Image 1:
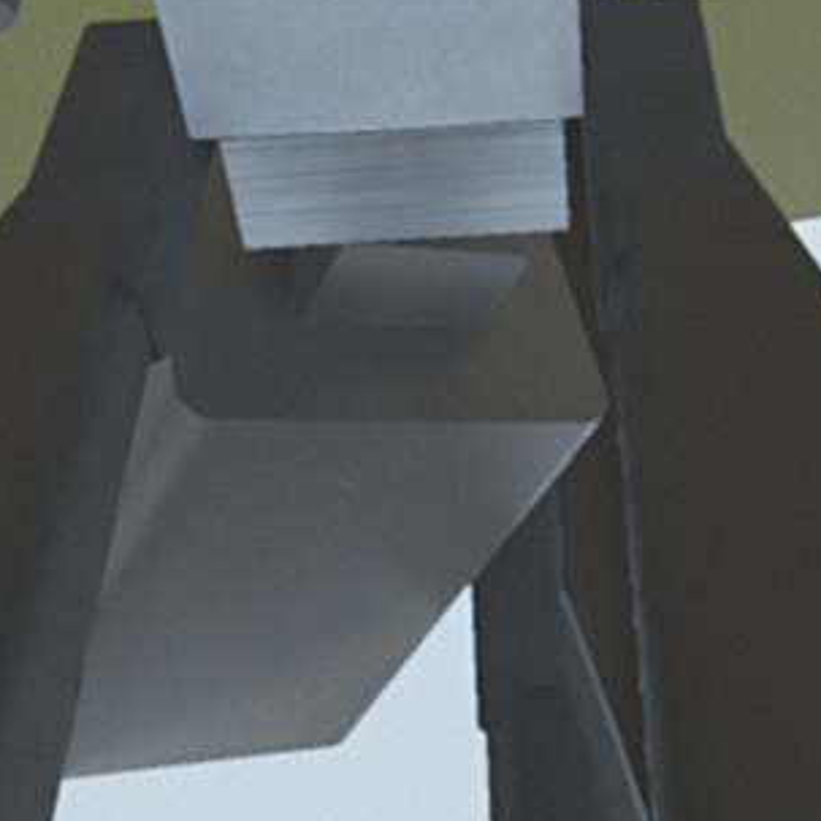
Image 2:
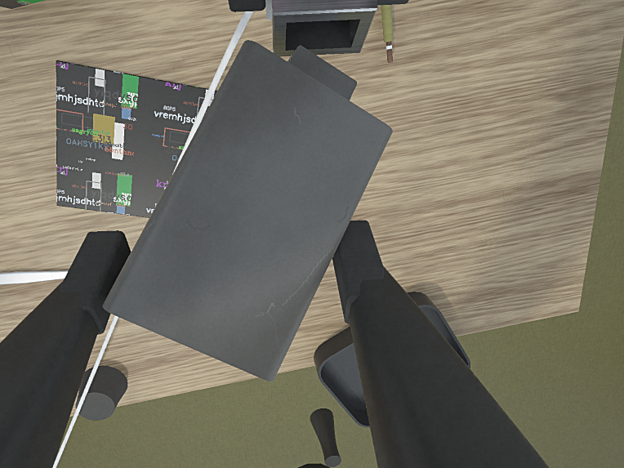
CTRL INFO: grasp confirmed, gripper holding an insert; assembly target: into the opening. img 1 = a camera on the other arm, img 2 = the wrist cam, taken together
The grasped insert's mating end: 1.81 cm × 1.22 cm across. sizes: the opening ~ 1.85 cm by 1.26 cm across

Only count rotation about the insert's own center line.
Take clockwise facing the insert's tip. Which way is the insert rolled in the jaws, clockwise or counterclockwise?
Counterclockwise
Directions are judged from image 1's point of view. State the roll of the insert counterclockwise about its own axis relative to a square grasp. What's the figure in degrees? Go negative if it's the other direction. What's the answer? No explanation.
16
